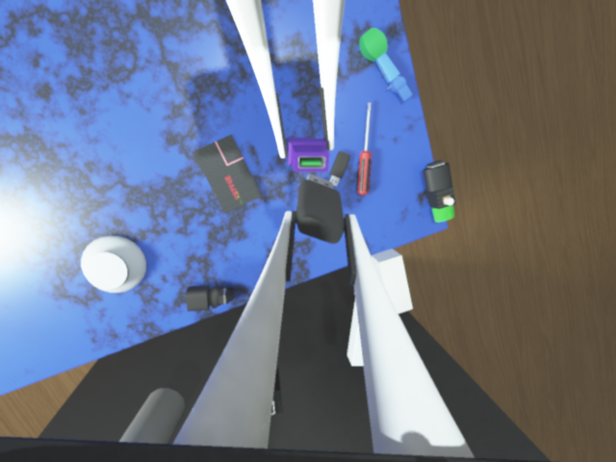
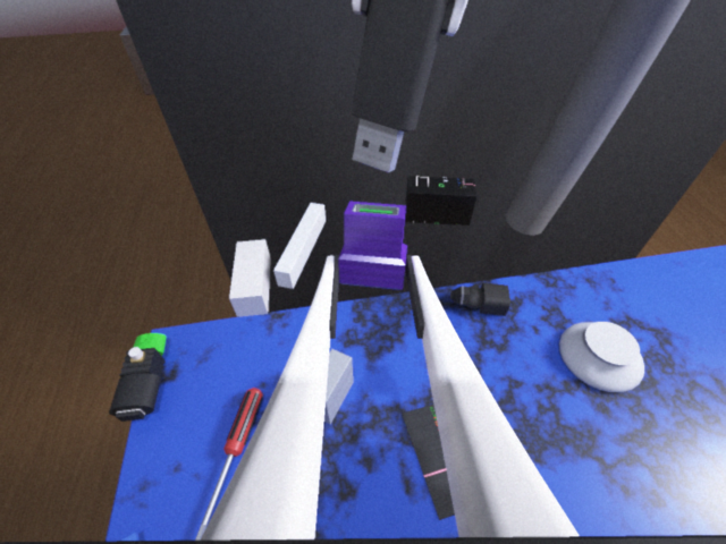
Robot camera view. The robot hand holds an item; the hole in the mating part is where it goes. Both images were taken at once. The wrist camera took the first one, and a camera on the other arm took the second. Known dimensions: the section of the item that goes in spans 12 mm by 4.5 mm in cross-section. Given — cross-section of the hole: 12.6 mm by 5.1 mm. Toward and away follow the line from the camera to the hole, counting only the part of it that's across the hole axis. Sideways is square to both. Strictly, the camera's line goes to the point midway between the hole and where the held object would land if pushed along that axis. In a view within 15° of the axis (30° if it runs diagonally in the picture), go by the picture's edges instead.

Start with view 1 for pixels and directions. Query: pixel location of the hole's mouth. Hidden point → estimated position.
[311, 162]

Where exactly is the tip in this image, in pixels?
[319, 181]

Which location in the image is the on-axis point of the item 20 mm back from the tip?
[319, 200]

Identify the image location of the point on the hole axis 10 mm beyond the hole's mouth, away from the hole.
[315, 169]

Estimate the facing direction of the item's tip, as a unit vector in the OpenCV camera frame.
[0.02, -0.51, 0.86]

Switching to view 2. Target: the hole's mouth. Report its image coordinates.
[375, 209]

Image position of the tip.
[373, 165]

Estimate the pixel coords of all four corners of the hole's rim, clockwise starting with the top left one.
[355, 204], [398, 207], [396, 214], [353, 211]

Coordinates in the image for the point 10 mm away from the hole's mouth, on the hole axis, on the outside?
[377, 176]

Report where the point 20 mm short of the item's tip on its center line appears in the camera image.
[389, 90]

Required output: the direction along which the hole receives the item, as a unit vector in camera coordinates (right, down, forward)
[-0.02, 0.84, 0.53]

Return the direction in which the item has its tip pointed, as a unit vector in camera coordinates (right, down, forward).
[-0.19, 0.82, 0.53]

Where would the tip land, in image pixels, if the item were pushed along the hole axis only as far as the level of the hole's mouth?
[371, 201]

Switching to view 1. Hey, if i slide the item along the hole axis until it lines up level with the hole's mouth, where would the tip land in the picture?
[315, 173]

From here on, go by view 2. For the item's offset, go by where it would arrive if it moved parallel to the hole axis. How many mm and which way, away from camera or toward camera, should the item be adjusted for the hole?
6.0 mm toward the camera.

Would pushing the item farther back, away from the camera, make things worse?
Yes

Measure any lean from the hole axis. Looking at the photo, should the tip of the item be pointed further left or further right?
It should be pointed further right.

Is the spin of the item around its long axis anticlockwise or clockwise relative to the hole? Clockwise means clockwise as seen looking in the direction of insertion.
Clockwise

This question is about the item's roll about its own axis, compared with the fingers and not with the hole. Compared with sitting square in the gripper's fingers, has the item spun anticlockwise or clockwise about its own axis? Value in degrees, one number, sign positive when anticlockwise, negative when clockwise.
-19

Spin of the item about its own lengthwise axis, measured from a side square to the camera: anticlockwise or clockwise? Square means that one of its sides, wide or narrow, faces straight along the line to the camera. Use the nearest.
Clockwise
